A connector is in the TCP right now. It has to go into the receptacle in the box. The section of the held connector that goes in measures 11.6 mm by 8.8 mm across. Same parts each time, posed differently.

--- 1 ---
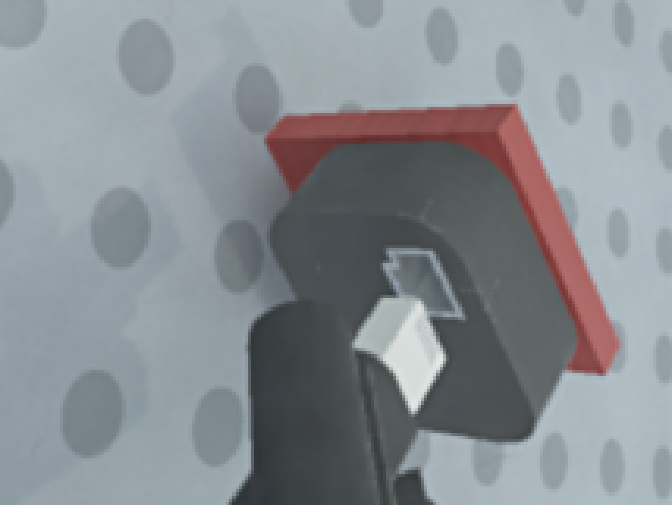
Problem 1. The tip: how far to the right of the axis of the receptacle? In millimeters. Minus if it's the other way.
2.3
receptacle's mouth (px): (424, 282)
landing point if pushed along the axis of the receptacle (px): (441, 284)

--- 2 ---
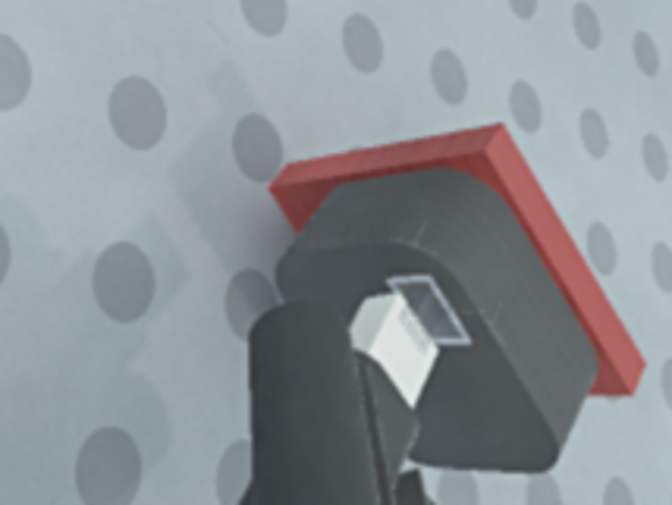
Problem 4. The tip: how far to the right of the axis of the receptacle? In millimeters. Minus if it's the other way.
-2.4
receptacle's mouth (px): (428, 310)
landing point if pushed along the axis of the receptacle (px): (421, 291)

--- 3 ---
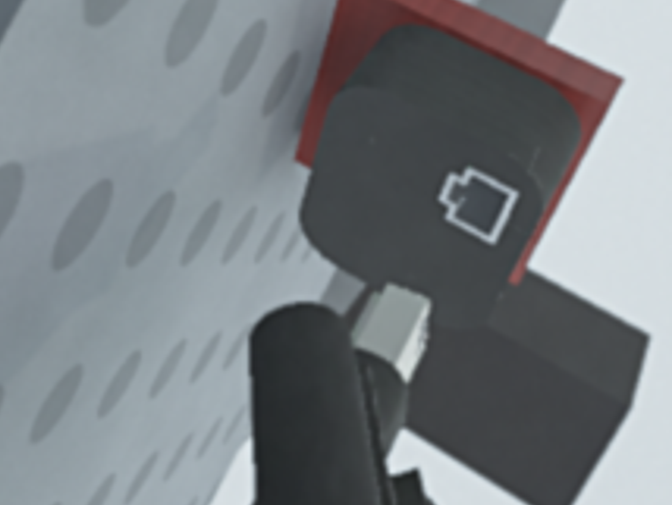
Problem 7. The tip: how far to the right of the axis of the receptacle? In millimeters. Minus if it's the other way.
-1.4
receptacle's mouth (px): (480, 205)
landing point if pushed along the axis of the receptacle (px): (471, 204)

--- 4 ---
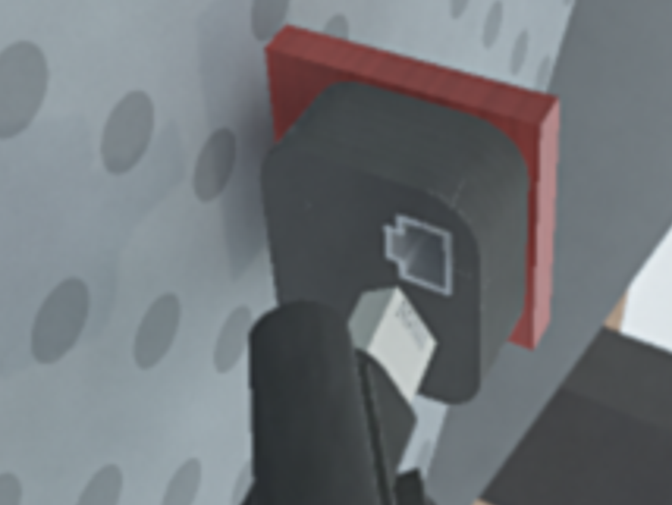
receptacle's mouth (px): (424, 255)
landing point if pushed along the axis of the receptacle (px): (424, 278)

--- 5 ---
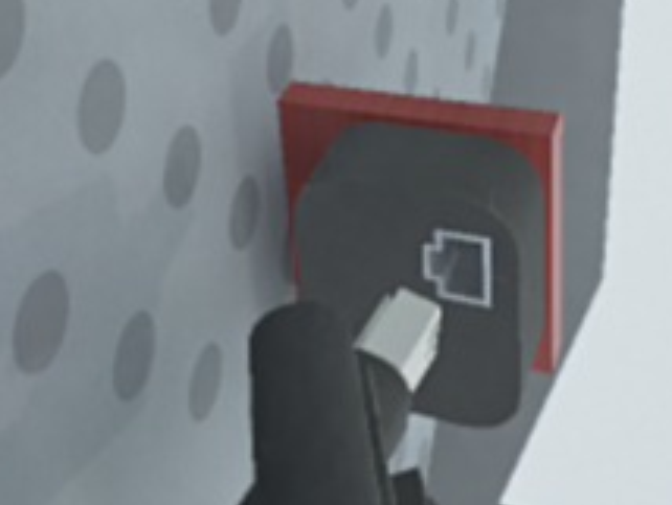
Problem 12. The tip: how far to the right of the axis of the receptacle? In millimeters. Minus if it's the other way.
-3.3
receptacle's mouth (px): (463, 268)
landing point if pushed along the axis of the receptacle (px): (449, 247)

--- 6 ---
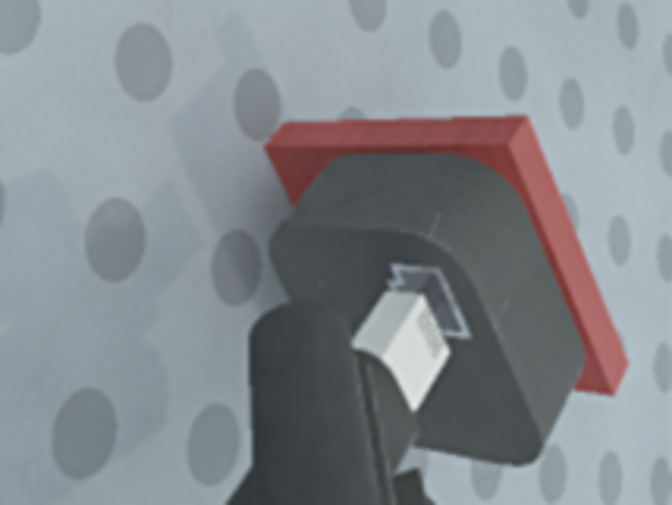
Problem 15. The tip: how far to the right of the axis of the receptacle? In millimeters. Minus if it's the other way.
0.0
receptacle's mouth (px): (430, 300)
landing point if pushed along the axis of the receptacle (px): (430, 300)

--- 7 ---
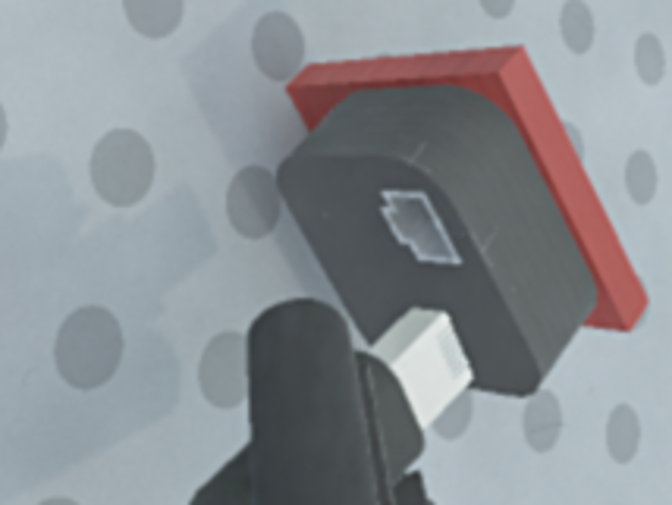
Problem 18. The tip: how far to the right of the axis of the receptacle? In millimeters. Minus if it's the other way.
13.3
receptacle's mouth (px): (421, 226)
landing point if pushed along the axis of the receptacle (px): (479, 293)

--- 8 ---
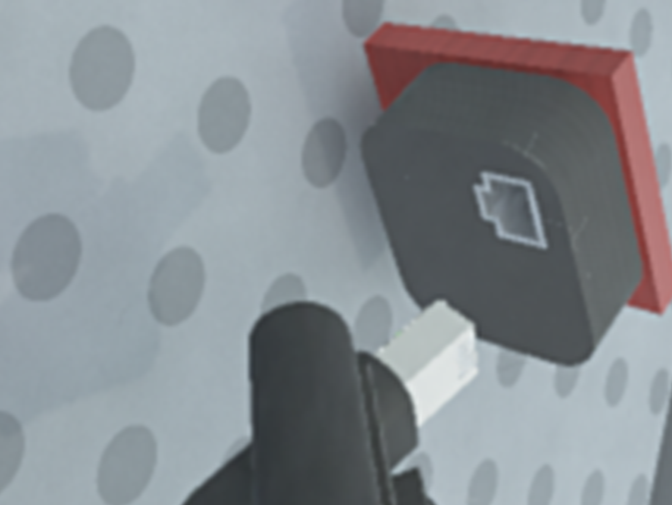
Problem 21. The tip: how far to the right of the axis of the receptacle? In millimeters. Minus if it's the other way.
5.0
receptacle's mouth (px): (513, 209)
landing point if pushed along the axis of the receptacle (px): (549, 216)
